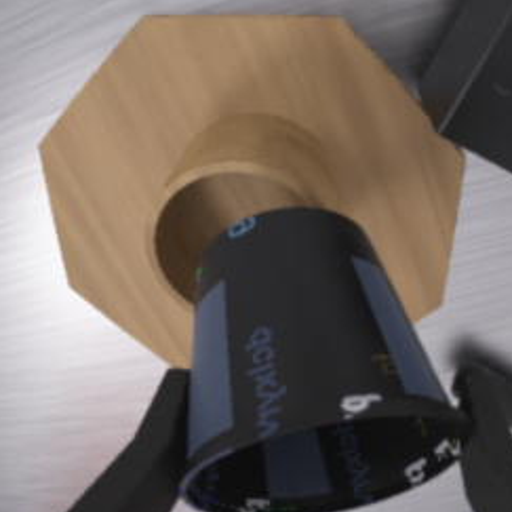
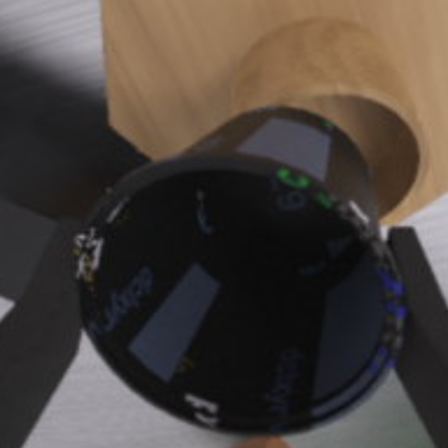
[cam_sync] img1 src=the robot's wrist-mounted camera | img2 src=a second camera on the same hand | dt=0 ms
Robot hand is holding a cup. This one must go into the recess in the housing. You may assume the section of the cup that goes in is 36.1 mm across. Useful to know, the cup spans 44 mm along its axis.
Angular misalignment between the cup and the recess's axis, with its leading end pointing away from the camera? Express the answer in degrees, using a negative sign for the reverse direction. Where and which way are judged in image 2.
19
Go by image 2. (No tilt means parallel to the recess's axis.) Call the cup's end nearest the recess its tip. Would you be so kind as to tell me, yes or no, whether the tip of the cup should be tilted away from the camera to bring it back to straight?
No
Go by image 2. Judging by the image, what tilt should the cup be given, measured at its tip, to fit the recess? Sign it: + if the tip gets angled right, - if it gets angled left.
-10°
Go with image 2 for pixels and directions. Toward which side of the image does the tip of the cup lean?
Right
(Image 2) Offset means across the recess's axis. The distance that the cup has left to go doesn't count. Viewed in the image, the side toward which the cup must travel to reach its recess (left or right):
Right
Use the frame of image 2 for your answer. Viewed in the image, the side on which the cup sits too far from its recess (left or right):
Left
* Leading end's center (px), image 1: [286, 271]
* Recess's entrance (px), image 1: [240, 253]
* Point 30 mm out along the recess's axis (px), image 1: [216, 348]
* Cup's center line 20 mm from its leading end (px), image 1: [303, 355]
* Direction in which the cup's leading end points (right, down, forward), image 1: [-0.21, -0.71, 0.67]
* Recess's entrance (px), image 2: [330, 171]
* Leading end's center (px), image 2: [281, 192]
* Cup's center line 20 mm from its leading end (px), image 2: [262, 239]
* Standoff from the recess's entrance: 7 mm
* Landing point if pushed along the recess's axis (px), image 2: [280, 171]
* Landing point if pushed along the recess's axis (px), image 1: [288, 253]
